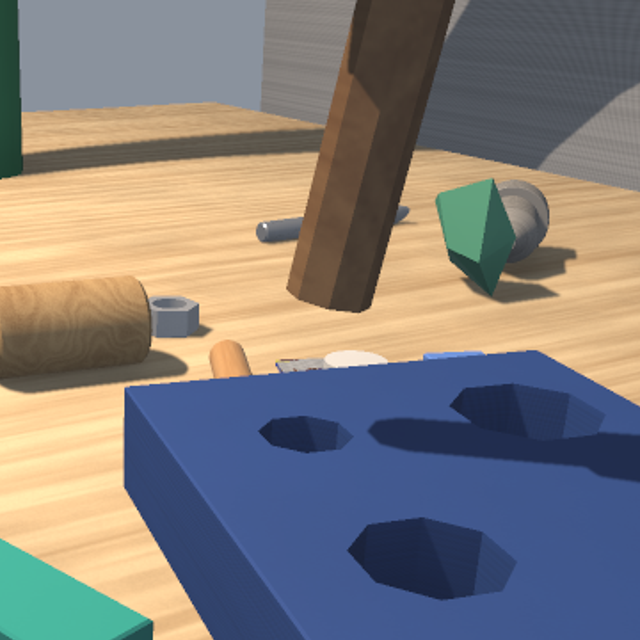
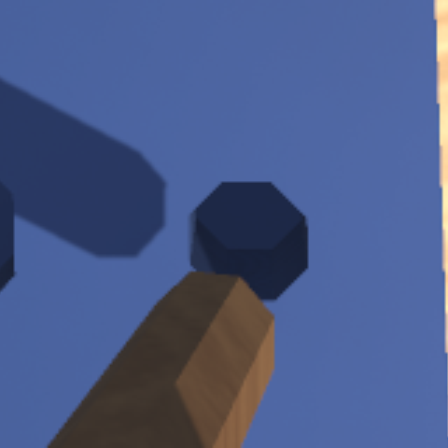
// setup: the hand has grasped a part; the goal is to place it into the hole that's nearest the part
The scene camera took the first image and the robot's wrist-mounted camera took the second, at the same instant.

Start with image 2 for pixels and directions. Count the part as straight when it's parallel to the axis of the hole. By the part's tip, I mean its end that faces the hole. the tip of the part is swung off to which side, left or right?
right
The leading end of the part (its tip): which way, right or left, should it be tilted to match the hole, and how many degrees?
Left, 10°
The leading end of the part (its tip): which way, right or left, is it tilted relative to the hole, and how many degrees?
Right, 10°
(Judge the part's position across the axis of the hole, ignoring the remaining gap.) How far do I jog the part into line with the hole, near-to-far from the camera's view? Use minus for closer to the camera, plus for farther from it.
-4.5 mm
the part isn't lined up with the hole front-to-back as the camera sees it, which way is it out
back, away from the camera
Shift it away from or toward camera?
Toward
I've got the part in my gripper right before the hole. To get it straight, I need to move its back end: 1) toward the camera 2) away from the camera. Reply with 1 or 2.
2
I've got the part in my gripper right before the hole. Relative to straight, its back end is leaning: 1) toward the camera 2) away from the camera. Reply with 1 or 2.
1
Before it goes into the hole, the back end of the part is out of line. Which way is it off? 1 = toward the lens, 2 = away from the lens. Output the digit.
1
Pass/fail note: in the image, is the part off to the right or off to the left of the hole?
Off to the left
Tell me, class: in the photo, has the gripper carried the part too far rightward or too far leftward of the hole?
It has carried it too far leftward.
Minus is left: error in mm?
-4.8 mm
